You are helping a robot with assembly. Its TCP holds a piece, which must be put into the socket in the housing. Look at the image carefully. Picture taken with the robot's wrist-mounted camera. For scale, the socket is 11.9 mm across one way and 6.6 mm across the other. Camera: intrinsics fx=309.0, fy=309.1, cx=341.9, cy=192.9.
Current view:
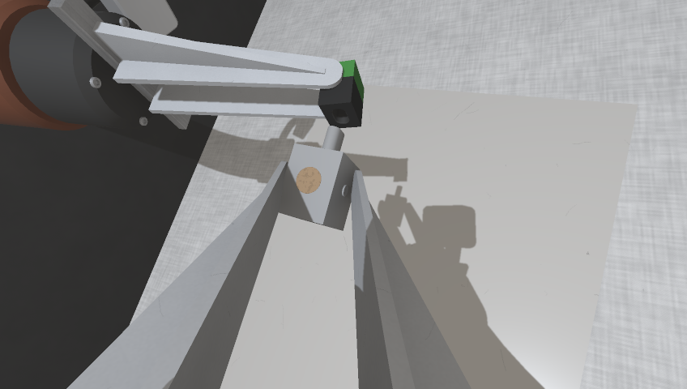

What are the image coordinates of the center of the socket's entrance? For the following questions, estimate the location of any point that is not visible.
(340, 116)
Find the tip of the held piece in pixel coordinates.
(336, 130)
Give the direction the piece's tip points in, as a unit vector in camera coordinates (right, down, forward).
[0.27, -0.96, 0.13]
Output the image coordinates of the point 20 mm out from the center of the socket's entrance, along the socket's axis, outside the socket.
(336, 153)
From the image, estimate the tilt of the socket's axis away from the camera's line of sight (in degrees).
57
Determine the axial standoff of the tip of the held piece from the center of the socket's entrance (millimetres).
9.6
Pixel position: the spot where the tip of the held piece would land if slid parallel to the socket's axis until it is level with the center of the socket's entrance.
(338, 113)
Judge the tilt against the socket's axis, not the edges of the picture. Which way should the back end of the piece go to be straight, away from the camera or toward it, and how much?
Toward the camera, 12 degrees.
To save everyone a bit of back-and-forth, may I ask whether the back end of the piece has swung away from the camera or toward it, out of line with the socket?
Away
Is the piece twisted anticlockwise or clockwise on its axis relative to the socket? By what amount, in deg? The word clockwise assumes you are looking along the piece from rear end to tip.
1° anticlockwise
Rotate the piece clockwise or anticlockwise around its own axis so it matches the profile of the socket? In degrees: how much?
1° clockwise
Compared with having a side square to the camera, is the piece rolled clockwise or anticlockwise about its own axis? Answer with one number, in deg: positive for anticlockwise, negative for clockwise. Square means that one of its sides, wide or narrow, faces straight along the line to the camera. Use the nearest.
25
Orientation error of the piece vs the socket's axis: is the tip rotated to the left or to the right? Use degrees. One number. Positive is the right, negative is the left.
10
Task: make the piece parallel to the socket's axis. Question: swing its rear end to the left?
No
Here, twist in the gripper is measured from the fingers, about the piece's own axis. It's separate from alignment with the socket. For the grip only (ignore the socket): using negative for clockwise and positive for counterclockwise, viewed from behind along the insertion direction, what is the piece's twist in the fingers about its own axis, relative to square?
24°
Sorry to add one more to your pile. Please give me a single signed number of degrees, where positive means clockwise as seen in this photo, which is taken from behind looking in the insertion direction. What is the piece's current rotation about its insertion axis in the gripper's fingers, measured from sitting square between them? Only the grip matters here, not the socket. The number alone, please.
-24
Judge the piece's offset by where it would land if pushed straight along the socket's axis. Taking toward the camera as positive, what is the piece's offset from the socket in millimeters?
2.6 mm
